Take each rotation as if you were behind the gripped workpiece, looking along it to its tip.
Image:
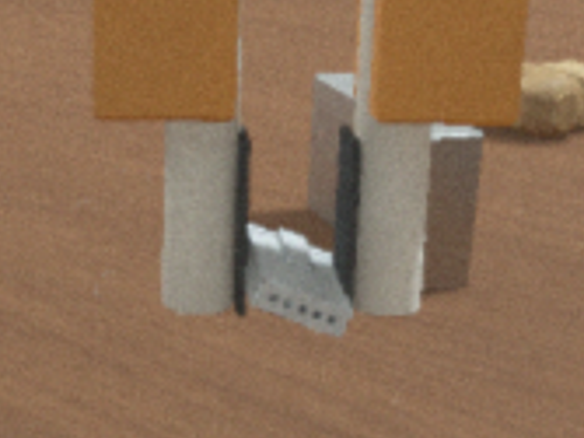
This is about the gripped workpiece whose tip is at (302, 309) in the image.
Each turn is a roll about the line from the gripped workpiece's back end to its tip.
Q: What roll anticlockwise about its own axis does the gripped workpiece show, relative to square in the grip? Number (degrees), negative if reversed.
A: 21
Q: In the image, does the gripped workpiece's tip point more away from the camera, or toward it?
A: Toward
